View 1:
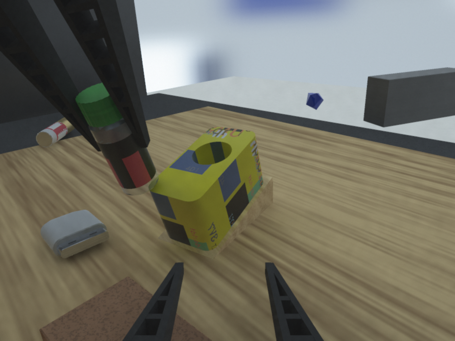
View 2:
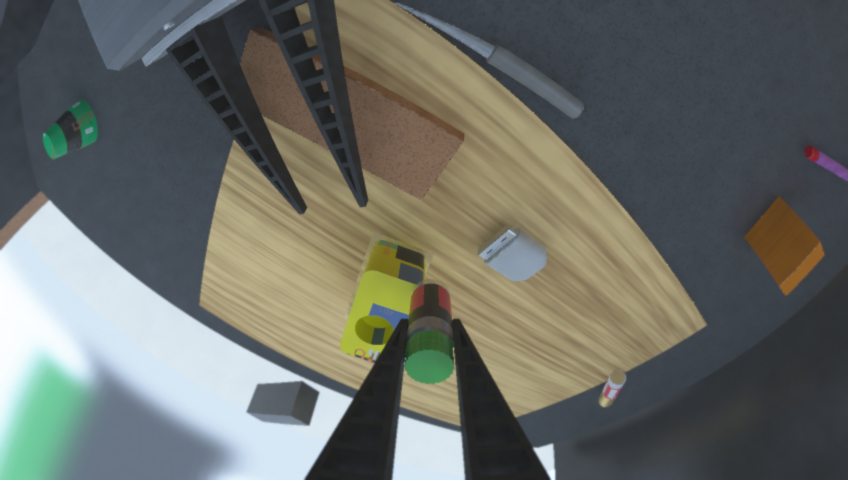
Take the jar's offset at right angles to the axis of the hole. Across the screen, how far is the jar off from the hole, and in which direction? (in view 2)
28.5 mm to the right

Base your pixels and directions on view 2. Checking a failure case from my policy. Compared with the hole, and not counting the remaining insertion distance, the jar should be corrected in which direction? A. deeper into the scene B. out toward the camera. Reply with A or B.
A

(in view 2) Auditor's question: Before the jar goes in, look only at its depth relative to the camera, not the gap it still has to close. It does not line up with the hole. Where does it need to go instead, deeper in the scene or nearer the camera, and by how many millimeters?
Deeper in the scene, 33.3 mm

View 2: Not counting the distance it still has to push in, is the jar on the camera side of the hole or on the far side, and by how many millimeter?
On the camera side, 33.3 mm.

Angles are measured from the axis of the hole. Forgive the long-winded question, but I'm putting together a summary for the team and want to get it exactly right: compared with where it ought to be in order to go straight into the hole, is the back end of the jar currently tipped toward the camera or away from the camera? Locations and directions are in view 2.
Toward
